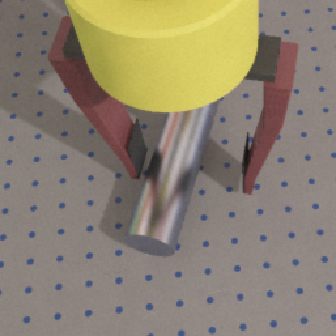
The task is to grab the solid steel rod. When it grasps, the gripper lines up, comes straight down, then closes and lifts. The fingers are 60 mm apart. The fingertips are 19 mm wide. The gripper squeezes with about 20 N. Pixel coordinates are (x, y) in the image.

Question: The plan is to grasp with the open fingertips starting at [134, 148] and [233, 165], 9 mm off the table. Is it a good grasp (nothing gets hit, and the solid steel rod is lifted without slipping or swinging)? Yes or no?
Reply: Yes
